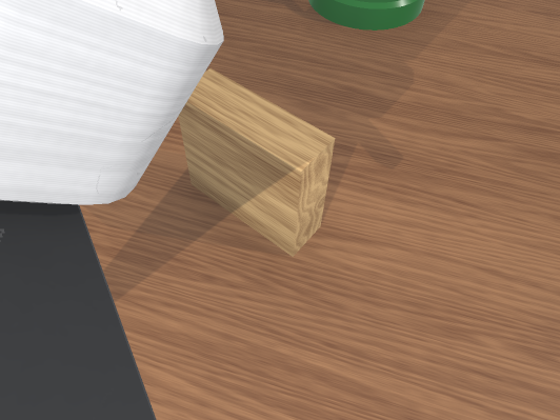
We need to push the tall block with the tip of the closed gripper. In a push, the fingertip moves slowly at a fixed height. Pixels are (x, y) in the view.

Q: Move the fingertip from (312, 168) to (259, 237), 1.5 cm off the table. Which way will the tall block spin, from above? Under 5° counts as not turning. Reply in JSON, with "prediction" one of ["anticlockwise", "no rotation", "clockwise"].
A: {"prediction": "clockwise"}
